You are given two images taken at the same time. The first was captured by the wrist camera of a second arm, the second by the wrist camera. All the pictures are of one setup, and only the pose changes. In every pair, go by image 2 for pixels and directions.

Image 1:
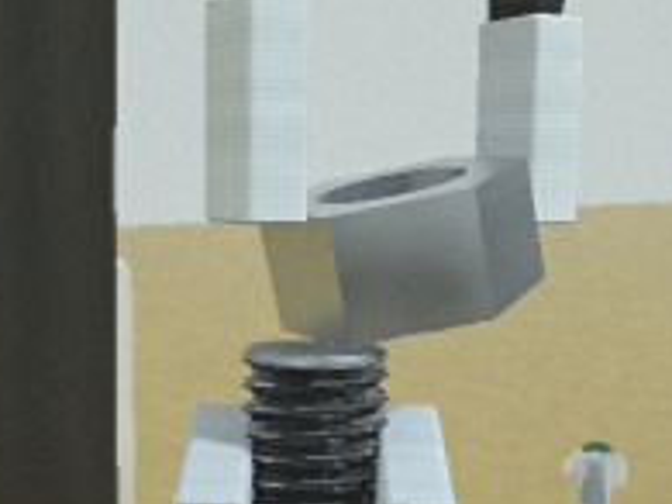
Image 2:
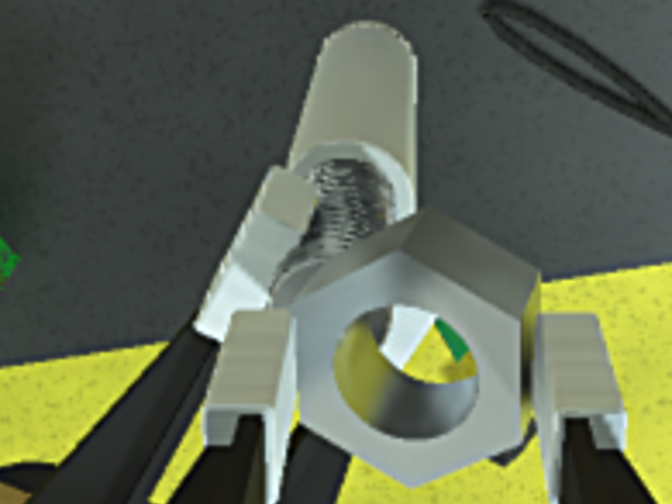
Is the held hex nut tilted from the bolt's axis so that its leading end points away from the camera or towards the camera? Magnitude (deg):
2 degrees towards
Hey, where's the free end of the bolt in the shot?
(329, 317)
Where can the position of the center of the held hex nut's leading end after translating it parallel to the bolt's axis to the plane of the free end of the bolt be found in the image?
(434, 307)

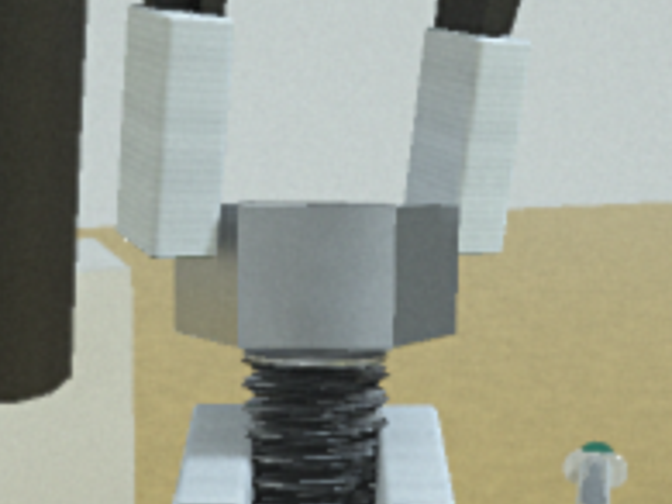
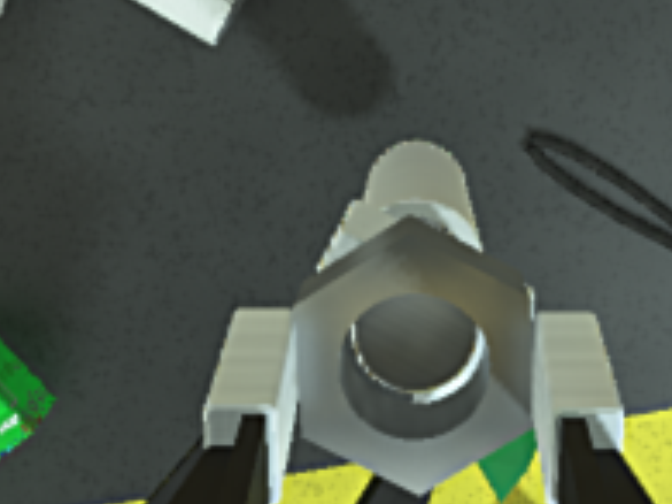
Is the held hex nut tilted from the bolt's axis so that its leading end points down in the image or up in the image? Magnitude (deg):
0 degrees
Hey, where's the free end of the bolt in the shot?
(415, 333)
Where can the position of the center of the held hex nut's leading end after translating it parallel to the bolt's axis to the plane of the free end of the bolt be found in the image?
(414, 333)

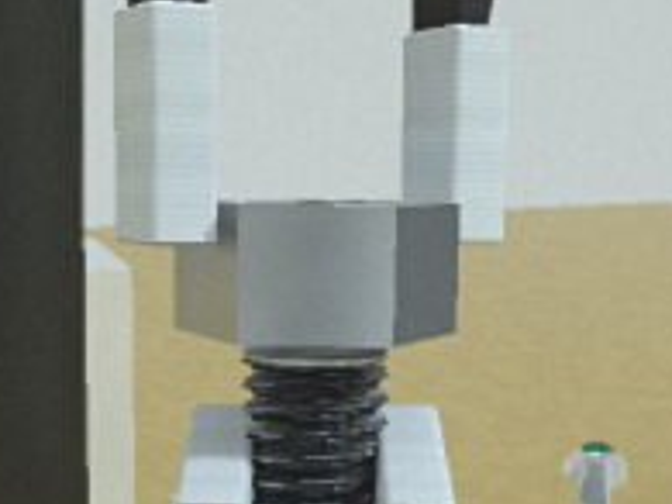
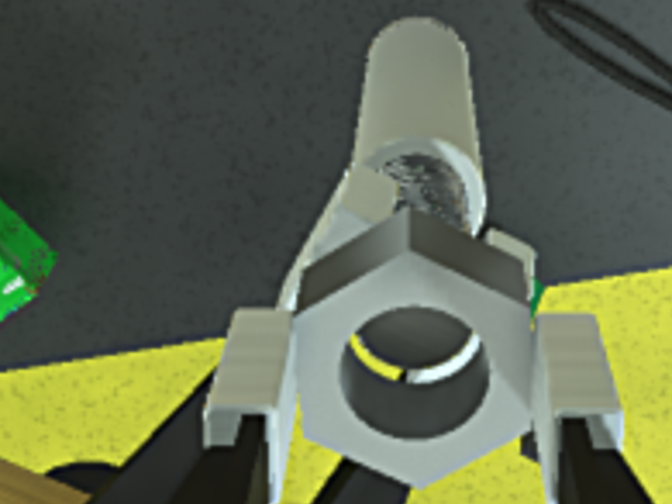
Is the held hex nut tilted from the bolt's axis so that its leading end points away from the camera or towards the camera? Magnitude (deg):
0 degrees
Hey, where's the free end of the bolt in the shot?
(415, 315)
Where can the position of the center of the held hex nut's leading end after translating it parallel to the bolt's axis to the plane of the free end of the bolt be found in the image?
(415, 315)

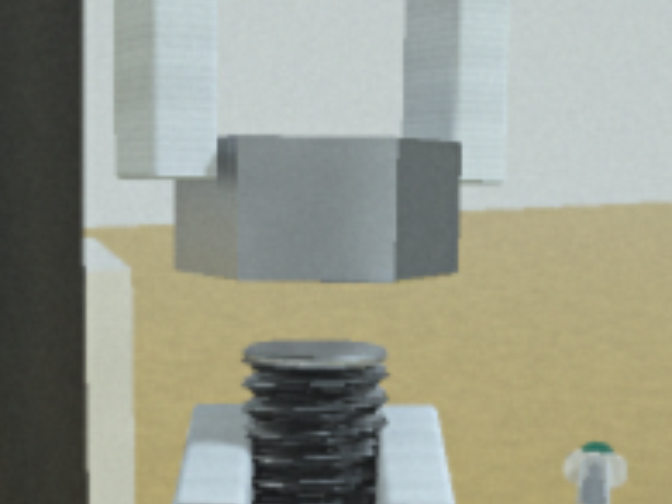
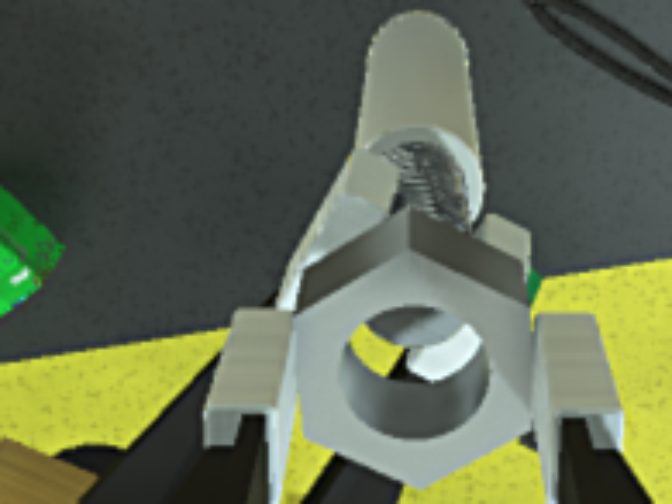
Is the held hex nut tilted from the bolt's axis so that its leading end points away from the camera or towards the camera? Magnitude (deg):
0 degrees
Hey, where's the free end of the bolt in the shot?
(415, 294)
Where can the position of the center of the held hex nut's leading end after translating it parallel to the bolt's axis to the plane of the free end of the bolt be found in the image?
(415, 294)

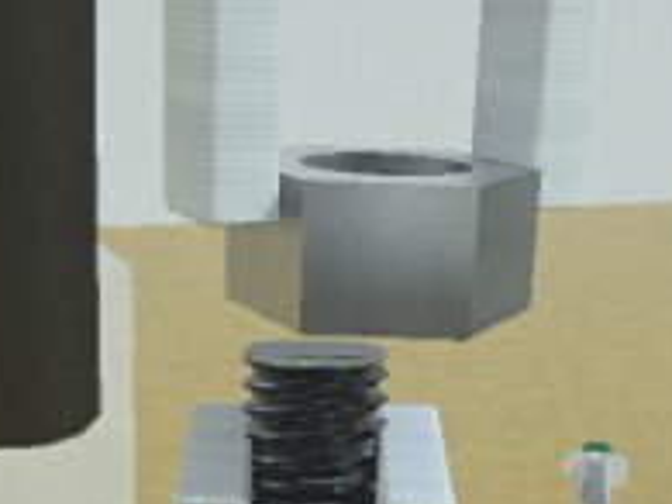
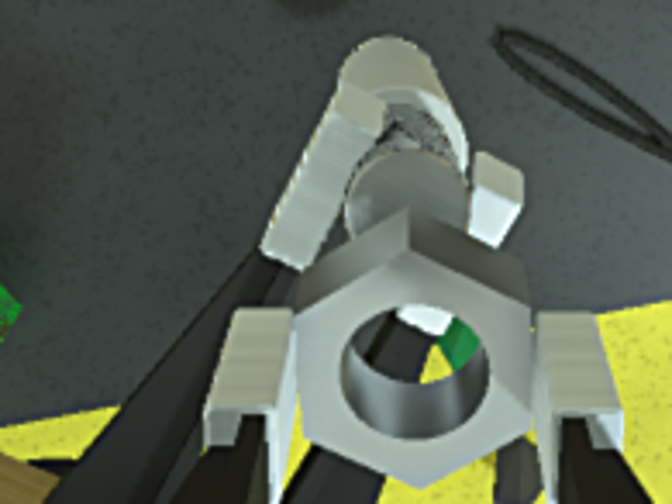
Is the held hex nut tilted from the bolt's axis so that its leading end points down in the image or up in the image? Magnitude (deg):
8 degrees up
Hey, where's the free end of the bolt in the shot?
(408, 212)
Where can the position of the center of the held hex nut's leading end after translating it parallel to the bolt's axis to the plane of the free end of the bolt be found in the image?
(413, 308)

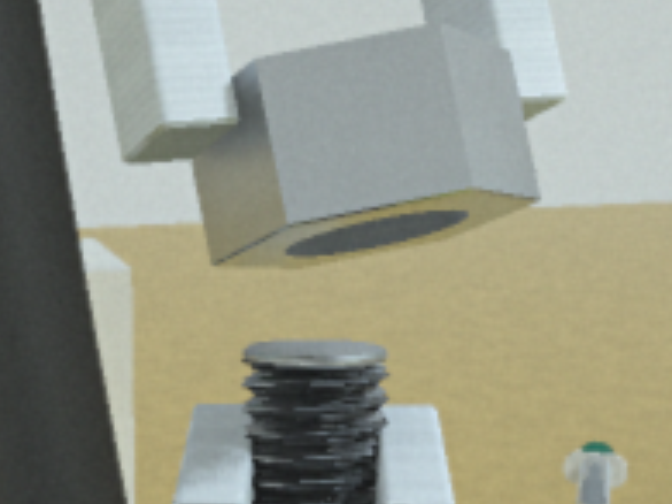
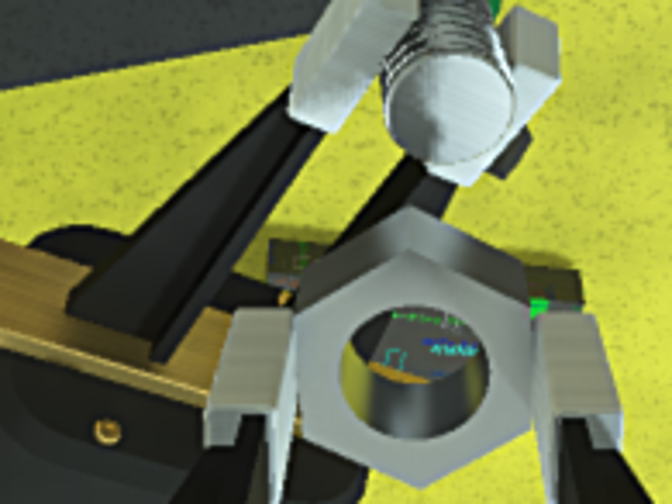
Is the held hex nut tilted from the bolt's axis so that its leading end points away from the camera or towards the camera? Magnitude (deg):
16 degrees away
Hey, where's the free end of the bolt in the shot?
(450, 110)
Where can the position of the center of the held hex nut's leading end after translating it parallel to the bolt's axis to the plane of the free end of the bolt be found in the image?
(406, 256)
